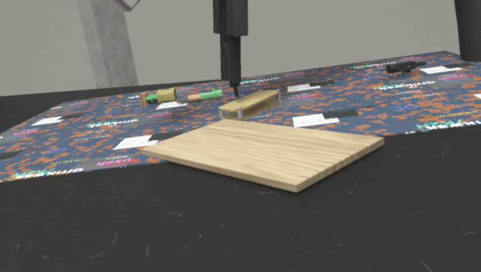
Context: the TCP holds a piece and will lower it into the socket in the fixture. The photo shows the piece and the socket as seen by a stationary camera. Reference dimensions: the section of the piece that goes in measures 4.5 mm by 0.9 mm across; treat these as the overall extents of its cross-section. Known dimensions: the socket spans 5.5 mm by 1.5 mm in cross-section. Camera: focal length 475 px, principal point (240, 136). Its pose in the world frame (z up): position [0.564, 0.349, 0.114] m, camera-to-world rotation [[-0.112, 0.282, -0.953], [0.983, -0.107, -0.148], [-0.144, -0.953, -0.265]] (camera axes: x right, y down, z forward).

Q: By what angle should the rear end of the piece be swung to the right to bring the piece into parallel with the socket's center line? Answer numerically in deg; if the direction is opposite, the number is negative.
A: +2
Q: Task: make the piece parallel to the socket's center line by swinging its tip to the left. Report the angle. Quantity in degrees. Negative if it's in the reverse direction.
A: +2
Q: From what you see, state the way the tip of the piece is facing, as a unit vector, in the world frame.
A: [0.08, 0.04, -1.00]
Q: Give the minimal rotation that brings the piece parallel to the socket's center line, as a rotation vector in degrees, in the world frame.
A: [-2, 5, 0]
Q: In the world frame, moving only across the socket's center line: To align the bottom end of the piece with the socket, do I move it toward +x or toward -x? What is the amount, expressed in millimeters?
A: Hard to tell from this view: somewhere between 4.0 mm -x and 14.0 mm +x. A closer look or another angle would help.
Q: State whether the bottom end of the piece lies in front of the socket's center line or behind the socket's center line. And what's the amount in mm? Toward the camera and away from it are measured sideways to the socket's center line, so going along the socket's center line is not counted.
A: Hard to tell from this view: somewhere between 4.0 mm in front and 19.0 mm behind. I'd look again from closer, or from another side.
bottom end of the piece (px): (236, 96)
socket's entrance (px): (238, 101)
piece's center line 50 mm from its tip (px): (228, 50)
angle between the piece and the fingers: 11 degrees
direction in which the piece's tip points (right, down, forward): [0.17, 0.97, 0.18]
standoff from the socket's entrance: 6.0 mm
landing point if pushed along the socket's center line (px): (237, 102)
